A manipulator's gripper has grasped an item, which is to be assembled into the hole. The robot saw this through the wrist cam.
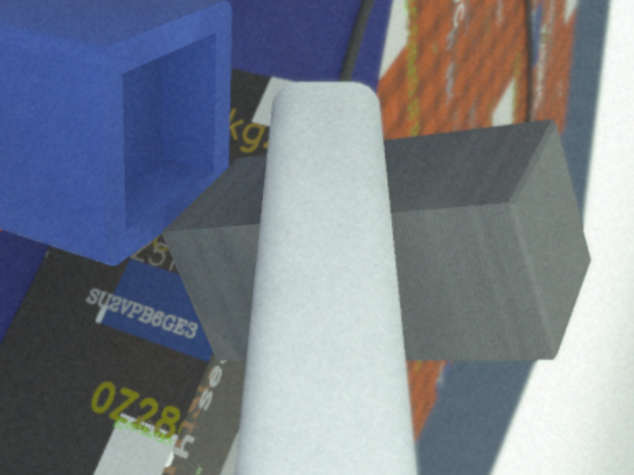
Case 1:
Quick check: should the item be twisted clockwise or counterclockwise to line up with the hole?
clockwise
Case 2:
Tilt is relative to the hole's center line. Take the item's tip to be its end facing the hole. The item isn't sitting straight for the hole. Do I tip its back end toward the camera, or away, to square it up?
Away
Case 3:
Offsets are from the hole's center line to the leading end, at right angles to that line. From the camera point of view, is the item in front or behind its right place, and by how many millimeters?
Behind, 11.9 mm
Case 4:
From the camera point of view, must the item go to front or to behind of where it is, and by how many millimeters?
To front, 11.9 mm
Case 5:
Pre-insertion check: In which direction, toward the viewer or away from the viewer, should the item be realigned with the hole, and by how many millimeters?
Toward the viewer, 11.9 mm
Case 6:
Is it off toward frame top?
No
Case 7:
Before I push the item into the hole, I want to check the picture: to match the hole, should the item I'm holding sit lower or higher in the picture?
higher
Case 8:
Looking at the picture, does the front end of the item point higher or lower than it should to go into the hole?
lower
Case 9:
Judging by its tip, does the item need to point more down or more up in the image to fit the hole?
up
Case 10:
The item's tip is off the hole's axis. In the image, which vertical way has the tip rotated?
Down
